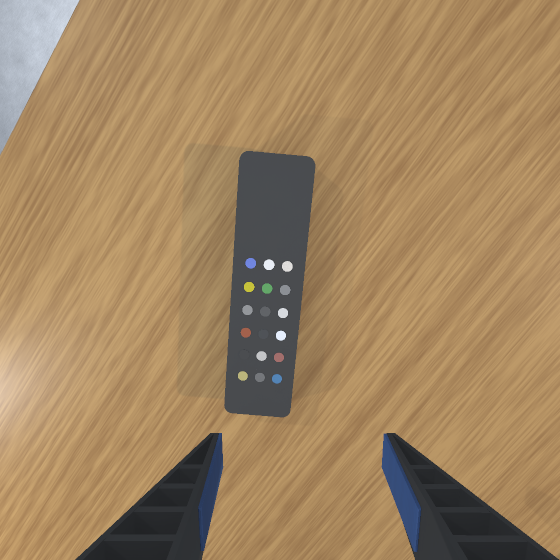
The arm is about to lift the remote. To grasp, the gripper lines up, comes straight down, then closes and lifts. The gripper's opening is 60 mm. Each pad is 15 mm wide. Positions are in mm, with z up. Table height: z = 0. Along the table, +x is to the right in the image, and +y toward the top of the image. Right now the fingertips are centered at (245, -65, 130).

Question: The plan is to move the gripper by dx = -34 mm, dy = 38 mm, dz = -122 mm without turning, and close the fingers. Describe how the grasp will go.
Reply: A finger hits the remote on the way in.

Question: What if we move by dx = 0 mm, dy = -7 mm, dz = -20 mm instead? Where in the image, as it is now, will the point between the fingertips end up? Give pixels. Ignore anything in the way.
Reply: (300, 432)

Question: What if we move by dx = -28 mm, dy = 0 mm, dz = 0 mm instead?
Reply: (228, 450)

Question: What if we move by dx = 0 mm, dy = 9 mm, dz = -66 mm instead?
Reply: (296, 355)

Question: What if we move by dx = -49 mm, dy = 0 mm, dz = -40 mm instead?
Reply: (198, 394)
